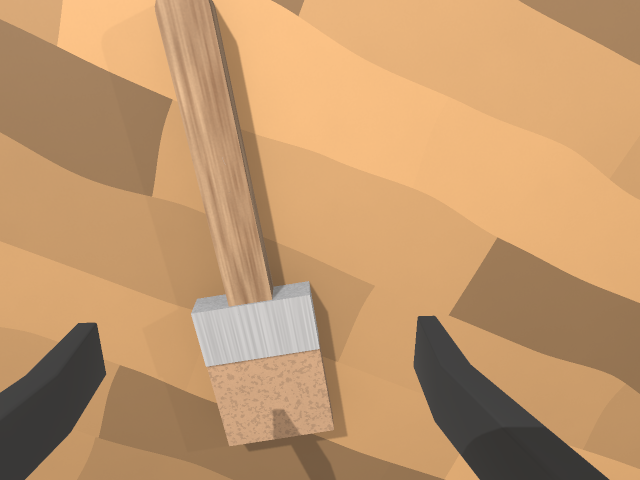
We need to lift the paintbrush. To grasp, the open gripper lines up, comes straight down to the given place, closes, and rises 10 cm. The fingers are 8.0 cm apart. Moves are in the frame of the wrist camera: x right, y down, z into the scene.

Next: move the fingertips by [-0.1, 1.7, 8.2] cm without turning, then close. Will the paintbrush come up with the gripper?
Yes.

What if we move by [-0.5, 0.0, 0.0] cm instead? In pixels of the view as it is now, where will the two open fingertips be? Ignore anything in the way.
[81, 349] and [395, 342]

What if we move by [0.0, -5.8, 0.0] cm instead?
[101, 120] and [415, 120]

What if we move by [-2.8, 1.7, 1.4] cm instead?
[24, 399] and [308, 391]
